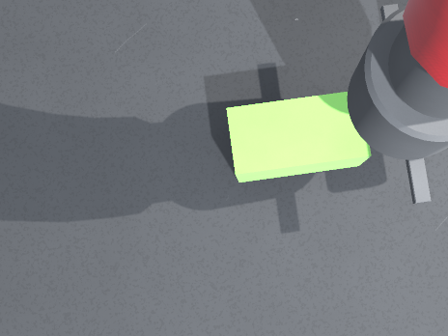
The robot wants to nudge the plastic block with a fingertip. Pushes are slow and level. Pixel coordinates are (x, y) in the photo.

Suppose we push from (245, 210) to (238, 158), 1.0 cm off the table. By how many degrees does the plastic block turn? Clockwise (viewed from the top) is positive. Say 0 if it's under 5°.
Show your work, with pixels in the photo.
In the photo, it goes mostly up.
The center of mass is at (296, 138). Projected to the push's height, it's at (295, 142).
The push's line passes left of the center of mass.
Pushing up, left of the center of mass, turns it clockwise.
Answer: 27
